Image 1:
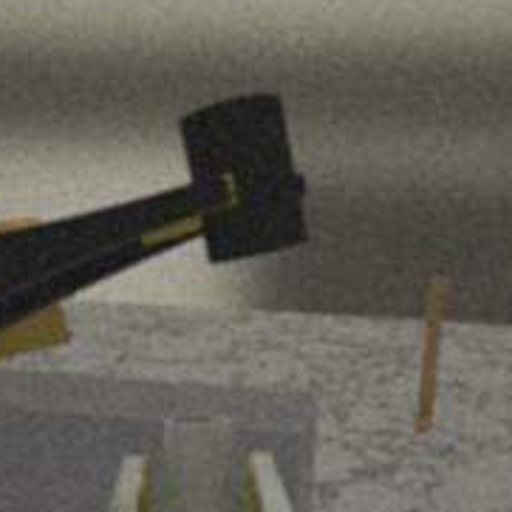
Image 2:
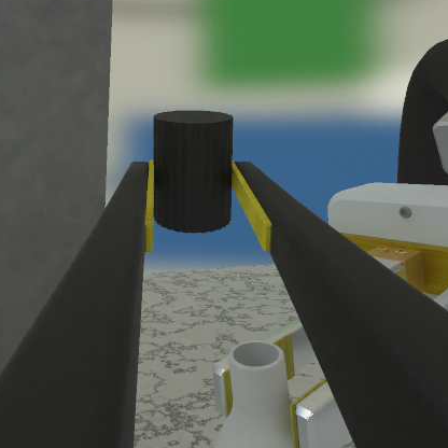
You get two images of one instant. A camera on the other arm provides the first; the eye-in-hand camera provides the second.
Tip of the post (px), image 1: [196, 420]
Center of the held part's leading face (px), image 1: [258, 253]
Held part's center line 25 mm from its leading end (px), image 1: [229, 113]
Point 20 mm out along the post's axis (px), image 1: [193, 314]
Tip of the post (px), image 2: [255, 353]
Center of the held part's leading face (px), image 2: [192, 217]
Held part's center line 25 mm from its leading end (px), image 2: [193, 118]
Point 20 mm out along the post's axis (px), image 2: [245, 266]
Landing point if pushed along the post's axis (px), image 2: [206, 343]
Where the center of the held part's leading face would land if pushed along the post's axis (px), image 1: [260, 415]
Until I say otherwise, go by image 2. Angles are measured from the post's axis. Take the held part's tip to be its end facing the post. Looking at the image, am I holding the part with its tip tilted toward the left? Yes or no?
Yes
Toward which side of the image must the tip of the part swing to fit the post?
Right
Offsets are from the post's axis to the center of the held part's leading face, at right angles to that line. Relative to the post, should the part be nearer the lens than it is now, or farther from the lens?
Nearer
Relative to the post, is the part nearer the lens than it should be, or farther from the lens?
Farther
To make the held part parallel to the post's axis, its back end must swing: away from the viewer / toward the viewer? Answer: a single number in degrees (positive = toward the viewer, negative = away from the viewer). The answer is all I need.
-9.1
